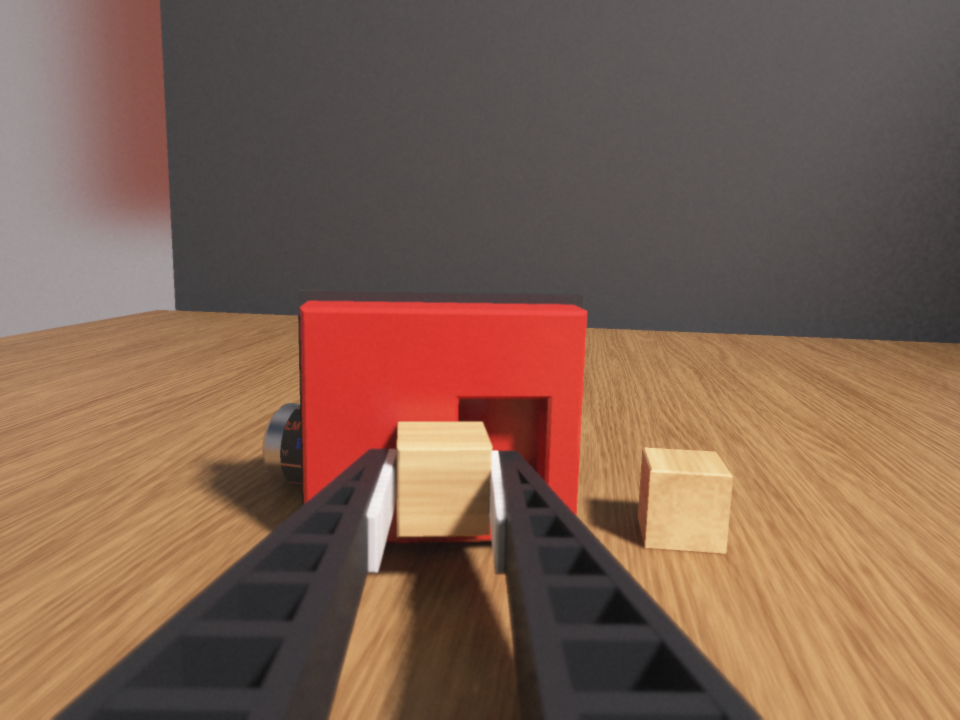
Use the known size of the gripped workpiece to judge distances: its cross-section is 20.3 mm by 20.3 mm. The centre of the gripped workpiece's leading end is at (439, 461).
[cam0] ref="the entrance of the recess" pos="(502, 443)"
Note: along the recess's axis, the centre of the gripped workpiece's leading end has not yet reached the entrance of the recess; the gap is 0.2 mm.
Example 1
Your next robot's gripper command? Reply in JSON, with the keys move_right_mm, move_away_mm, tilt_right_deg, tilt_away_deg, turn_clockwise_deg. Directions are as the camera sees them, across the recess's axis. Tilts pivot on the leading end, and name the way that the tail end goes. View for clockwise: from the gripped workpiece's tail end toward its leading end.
{"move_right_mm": 16.1, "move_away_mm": 0.3, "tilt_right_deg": 0, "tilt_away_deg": 0, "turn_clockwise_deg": 0}

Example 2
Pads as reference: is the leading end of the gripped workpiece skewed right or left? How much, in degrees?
left, 5°

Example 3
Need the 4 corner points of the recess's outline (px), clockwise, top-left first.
(458, 399), (548, 399), (545, 485), (456, 486)

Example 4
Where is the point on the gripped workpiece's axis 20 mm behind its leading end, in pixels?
(444, 490)

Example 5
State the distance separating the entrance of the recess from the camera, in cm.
17.8 cm

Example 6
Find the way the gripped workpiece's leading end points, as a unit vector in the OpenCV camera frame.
[-0.10, -0.18, 0.98]

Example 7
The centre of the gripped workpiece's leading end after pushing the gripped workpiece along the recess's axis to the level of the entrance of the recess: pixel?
(439, 461)

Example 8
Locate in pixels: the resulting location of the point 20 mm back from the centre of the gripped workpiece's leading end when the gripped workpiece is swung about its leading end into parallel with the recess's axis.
(444, 490)
